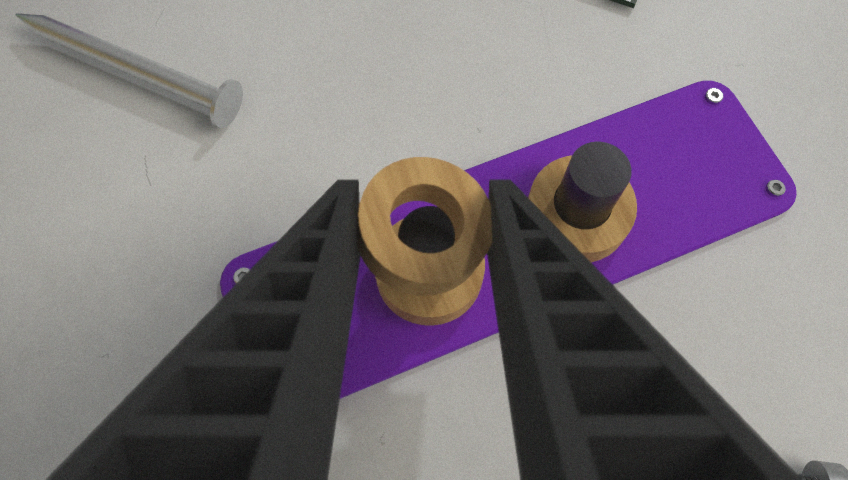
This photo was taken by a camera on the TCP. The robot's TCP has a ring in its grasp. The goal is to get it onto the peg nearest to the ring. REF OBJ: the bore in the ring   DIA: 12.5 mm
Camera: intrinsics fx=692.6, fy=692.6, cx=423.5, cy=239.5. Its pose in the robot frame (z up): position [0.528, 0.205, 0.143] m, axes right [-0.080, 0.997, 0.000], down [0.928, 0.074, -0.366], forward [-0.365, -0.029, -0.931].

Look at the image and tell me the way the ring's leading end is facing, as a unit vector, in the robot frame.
[0.02, -0.18, -0.98]
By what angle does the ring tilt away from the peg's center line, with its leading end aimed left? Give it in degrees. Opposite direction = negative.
11
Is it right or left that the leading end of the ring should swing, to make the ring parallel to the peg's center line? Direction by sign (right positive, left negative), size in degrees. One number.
11
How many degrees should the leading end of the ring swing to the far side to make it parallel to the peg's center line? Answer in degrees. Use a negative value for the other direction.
0
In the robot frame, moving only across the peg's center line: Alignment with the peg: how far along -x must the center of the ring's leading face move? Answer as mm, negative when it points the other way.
2.5
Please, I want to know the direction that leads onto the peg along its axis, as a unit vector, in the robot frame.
[0.00, 0.00, -1.00]
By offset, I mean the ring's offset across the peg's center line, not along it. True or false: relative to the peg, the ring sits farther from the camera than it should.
False
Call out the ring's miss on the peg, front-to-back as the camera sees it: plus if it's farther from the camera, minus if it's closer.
-2.4 mm
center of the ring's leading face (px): x=420, y=233
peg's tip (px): x=430, y=235
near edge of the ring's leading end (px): x=419, y=296
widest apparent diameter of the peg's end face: 64 px
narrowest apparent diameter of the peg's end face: 59 px
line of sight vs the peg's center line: 22°
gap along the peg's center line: 6.7 mm
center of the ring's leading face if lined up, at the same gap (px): x=430, y=221
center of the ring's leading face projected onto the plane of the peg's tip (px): x=420, y=247
